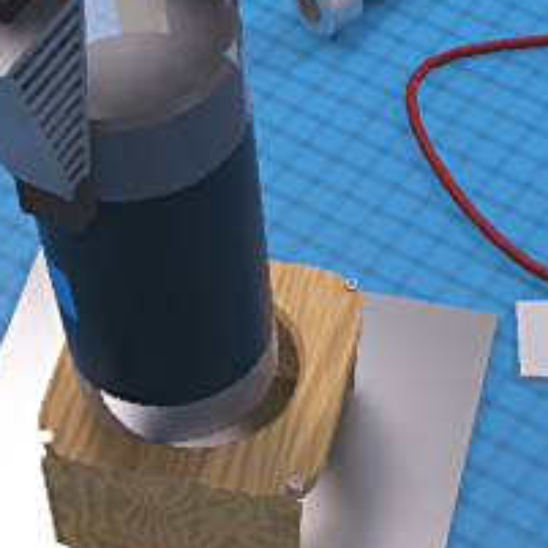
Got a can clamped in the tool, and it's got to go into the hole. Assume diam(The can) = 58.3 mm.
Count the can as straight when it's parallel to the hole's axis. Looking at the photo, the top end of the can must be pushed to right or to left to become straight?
right

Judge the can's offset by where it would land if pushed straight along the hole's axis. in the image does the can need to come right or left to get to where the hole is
right

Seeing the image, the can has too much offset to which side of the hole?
The left

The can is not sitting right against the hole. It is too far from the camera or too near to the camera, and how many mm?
Too near to the camera, by 9 mm.
